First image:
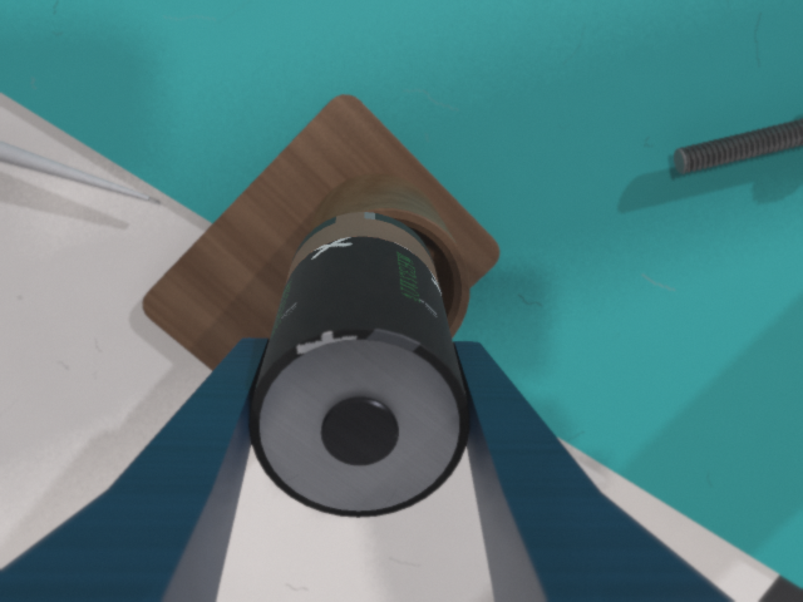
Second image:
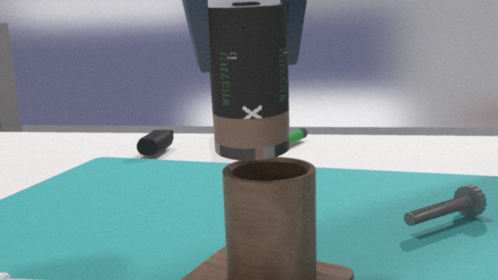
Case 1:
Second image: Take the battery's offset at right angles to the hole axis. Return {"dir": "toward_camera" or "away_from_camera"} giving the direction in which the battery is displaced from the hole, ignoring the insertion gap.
{"dir": "away_from_camera"}
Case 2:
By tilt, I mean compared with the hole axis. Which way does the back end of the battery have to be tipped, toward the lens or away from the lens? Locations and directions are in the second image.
Away from the lens
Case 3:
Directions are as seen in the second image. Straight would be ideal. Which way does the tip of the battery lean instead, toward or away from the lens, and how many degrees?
Away from the lens, 4°
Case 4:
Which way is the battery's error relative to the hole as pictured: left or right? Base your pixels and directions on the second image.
Left
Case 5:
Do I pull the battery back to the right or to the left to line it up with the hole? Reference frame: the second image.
right
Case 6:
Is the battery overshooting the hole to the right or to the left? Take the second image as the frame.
left
